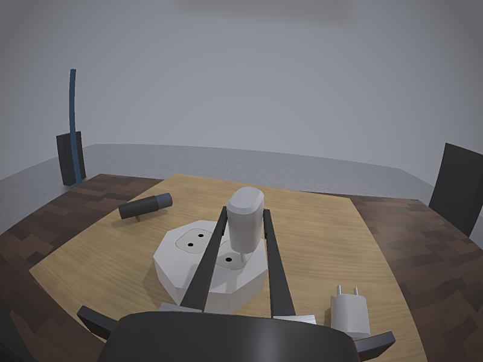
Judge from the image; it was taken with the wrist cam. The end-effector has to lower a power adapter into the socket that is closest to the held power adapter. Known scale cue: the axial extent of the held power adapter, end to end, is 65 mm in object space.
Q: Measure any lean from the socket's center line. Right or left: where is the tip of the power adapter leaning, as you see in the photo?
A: right

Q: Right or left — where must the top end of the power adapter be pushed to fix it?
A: It must be pushed to the right.

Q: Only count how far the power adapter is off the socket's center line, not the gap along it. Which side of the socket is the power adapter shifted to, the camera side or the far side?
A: The camera side, 2.8 mm.

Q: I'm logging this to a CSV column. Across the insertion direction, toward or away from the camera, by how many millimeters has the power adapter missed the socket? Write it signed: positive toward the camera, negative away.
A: 2.8

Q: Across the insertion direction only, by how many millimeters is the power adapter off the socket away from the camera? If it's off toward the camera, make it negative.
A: -2.8 mm

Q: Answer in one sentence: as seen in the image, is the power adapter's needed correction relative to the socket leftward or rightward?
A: Its needed correction is leftward.

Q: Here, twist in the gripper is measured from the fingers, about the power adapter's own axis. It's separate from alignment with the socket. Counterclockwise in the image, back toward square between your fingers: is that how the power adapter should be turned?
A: Yes

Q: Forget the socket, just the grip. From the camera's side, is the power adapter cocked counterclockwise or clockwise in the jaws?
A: clockwise

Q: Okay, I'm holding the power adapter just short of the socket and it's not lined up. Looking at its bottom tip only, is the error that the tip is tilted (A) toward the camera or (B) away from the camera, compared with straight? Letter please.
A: B

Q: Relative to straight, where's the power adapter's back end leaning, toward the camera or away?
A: It's leaning toward the camera.
